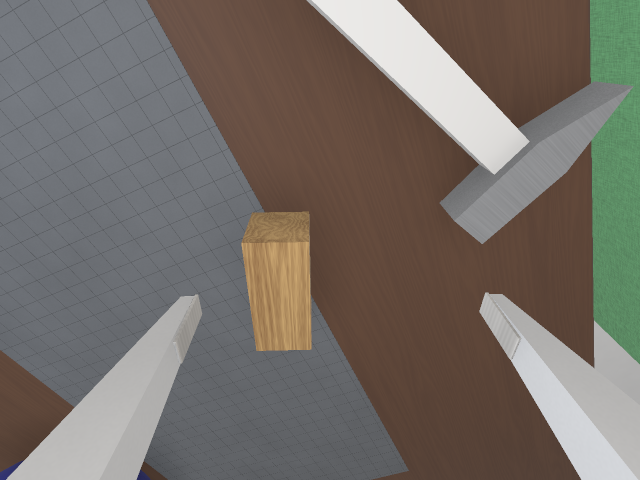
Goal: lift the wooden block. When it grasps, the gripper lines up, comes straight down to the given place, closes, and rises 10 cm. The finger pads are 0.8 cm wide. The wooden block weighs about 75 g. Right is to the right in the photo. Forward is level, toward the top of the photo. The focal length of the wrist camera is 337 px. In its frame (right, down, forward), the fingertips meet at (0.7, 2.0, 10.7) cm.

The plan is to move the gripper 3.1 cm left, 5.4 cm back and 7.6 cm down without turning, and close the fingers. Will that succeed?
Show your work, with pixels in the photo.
Open fingertips: (199, 290) and (352, 289)
Their height above the table: 4.2 cm
Way in: clear.
Between the pads: nothing. They close 0.3 cm short of it.
Answer: No
